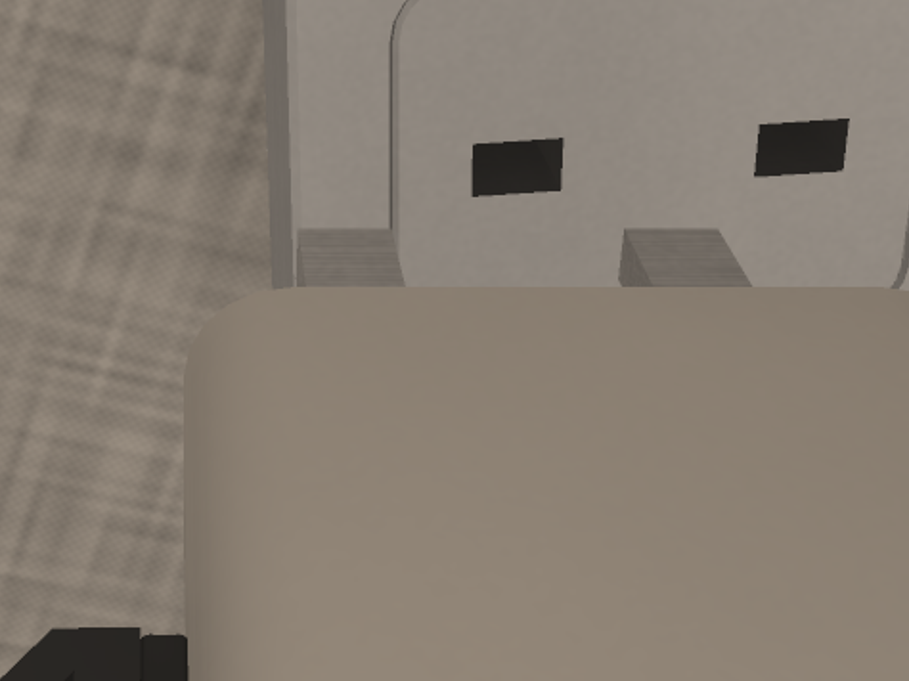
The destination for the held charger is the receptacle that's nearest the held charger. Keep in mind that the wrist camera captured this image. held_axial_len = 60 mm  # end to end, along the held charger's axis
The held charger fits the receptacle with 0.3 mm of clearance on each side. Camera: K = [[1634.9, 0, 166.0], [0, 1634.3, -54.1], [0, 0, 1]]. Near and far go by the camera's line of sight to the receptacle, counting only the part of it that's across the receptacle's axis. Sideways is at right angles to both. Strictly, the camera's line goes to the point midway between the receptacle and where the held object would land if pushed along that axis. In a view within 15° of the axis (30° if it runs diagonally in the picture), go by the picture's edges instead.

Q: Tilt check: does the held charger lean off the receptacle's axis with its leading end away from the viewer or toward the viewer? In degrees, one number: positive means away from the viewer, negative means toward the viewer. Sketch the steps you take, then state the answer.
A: Leading end at (504, 249)
30 mm back along its center line: (617, 564)
If it were straight, that would be at (641, 575)
The difference has a component of 19.1 px toward the viewer
At about 14.98 px/mm, that's 19.1 / 14.98 = 1.3 mm
Its tail end leans asin(1.3 / 30) = 2° that way, so its leading end points away from the viewer
=> 2
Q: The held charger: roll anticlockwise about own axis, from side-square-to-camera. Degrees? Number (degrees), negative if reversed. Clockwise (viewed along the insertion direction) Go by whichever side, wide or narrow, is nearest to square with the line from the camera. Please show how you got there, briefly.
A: Across its leading end, its midline runs from (296, 249) to (711, 249)
Square to the camera, that would run from (307, 313) to (706, 184)
So it's rolled about 21° clockwise
=> -21
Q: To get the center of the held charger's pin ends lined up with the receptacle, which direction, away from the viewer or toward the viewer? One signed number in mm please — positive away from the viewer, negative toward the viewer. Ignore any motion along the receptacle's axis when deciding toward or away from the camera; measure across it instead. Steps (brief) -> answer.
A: Leading end at (504, 249), receptacle at (659, 157)
Gap along the axis ≈ 14.0 mm
Pushed straight in, it lands at (460, 147)
Its miss has a component of 96.8 px toward the viewer
Scale that way ≈ 11.16 px/mm
Offset = 96.8 / 11.16 = 8.7 mm
=> 8.7
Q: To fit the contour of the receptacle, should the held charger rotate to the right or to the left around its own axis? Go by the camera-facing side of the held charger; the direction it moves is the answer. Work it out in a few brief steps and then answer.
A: Across its leading end, its midline runs from (296, 249) to (711, 249)
Matched to the receptacle, that would run from (296, 259) to (712, 240)
So it's rolled about 3° to the right
=> left
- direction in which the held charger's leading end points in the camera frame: [0.00, -0.36, 0.93]
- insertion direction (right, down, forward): [-0.04, -0.38, 0.92]
